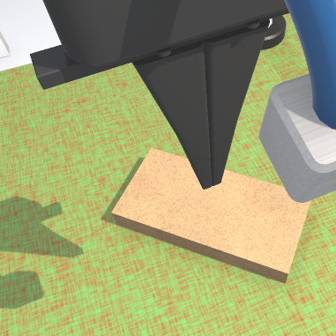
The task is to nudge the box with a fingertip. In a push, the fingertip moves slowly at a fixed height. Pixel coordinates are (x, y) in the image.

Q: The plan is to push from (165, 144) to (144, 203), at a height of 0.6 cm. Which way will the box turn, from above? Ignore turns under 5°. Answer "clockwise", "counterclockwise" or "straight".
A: counterclockwise
